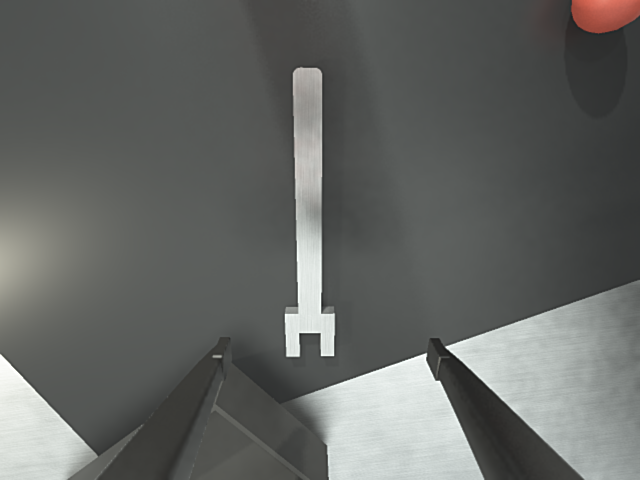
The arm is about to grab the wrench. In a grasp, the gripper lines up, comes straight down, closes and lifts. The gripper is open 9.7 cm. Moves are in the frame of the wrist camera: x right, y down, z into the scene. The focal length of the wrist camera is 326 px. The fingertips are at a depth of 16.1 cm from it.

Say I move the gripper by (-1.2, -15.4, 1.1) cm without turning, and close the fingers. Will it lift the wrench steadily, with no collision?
No.

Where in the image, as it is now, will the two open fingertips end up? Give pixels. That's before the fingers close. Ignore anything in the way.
(214, 48) and (397, 53)

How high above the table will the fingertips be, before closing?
1.0 cm

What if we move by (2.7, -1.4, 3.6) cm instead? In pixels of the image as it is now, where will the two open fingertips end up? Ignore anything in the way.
(292, 305) and (452, 306)

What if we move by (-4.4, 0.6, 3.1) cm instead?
(171, 341) and (336, 341)

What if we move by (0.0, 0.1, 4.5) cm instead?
(250, 325) and (404, 326)

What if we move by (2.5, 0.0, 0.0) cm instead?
(281, 348) and (476, 349)

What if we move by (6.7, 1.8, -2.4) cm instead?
(376, 409) and (603, 408)

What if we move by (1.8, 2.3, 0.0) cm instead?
(268, 395) and (463, 395)
